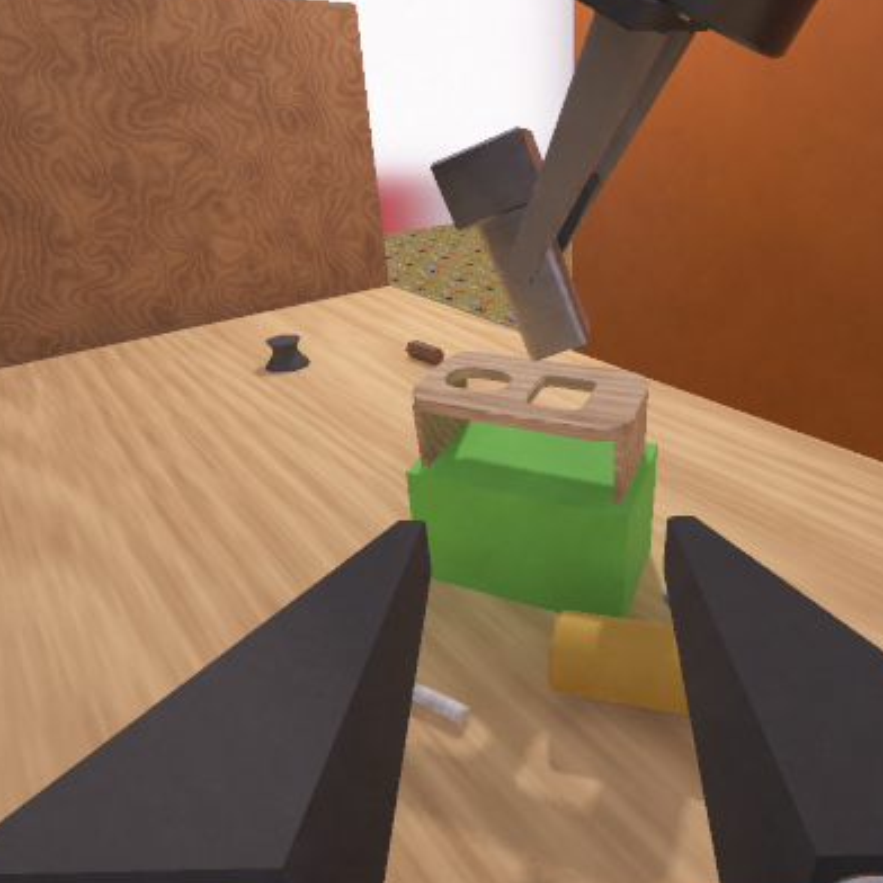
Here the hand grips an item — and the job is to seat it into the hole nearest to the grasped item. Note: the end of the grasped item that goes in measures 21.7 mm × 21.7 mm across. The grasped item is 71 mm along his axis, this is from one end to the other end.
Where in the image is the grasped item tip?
(561, 344)
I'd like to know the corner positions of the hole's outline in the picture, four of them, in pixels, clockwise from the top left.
(544, 374), (597, 382), (579, 409), (522, 400)
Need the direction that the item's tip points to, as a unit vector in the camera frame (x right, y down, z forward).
[0.36, 0.88, 0.30]
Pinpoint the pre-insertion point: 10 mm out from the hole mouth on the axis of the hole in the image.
(560, 368)
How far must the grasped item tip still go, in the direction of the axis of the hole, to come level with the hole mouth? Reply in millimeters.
24 mm
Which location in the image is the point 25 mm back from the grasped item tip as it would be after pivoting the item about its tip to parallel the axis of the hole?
(559, 277)
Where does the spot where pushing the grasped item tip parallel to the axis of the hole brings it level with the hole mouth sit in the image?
(563, 402)
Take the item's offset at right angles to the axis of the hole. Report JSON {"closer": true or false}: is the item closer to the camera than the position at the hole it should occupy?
{"closer": true}
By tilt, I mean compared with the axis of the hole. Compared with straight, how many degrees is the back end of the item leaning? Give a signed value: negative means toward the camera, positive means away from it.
+10°
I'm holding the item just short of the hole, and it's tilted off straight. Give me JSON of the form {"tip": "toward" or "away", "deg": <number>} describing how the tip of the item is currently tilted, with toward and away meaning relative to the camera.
{"tip": "toward", "deg": 10}
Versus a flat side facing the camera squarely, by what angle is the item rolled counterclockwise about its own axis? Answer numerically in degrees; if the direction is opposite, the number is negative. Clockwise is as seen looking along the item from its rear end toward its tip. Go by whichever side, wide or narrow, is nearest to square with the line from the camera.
-10
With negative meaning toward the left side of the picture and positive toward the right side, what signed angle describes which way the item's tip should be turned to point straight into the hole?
-19°
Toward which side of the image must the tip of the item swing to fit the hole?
Left
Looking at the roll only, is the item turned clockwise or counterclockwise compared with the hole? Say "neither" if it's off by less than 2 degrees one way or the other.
Counterclockwise
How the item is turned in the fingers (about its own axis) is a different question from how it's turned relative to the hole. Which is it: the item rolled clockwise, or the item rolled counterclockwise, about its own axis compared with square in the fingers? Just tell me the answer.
Counterclockwise
